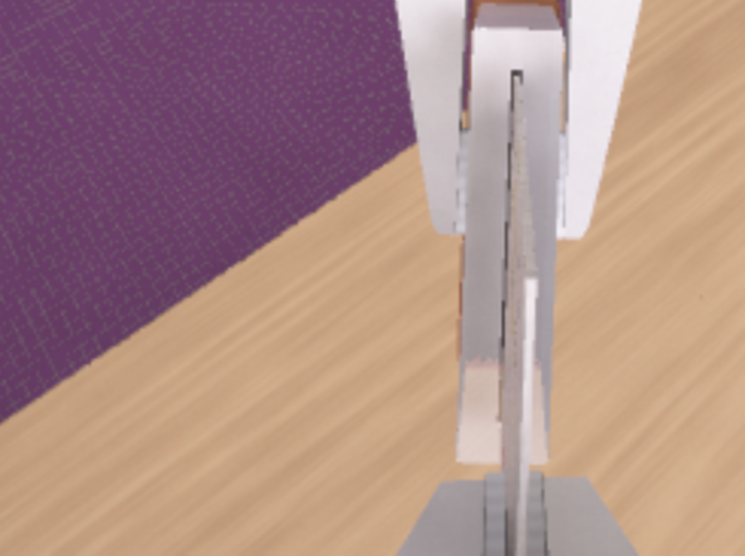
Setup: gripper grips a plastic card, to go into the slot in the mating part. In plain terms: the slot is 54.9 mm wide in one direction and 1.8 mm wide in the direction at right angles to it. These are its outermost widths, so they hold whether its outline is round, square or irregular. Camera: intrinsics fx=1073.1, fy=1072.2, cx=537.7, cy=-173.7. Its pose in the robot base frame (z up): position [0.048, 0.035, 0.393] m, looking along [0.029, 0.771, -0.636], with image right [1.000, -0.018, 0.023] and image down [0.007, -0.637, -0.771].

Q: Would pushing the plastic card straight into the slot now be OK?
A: Yes. It's lined up and straight, so push it straight in.
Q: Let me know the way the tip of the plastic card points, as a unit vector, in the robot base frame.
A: [0.00, 0.74, -0.68]
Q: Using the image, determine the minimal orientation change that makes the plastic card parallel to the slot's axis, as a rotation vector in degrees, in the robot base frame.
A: [0, 0, 0]
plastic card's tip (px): [510, 252]
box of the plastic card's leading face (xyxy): [501, 85, 519, 422]
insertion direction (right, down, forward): [-0.03, 0.05, 1.00]
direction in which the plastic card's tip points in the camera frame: [-0.03, 0.05, 1.00]
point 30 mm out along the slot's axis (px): [511, 321]
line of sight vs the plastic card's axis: 19°
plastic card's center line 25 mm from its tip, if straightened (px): [511, 317]
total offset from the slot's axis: 0.0 mm
